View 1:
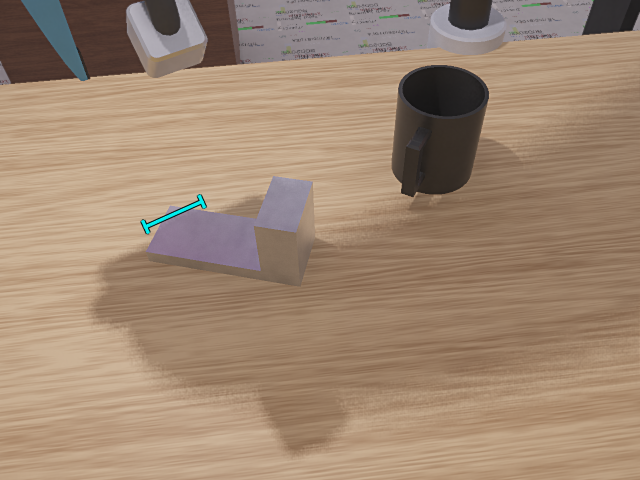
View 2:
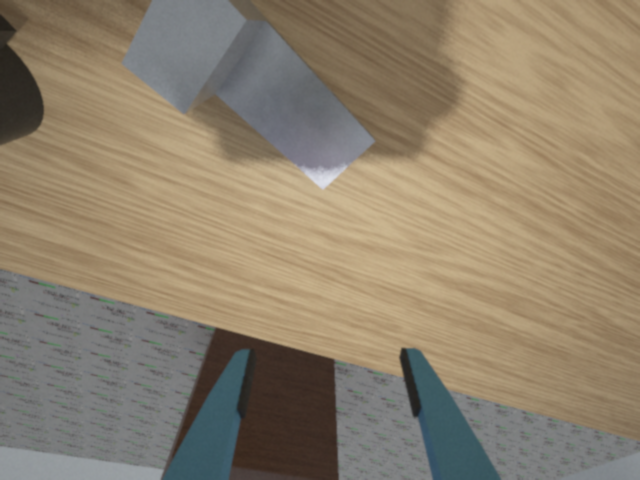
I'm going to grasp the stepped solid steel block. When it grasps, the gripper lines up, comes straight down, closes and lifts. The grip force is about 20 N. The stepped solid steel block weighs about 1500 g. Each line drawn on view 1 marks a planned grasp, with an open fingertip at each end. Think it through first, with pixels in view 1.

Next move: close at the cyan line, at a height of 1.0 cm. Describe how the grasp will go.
Open fingertips: (145, 226) and (201, 201)
Way in: clear.
The fingers overlap it by 0.3 cm from their tips.
They meet a corner or a slope.
That's too steep for friction to hold.
Answer: It slips out as the fingers close.
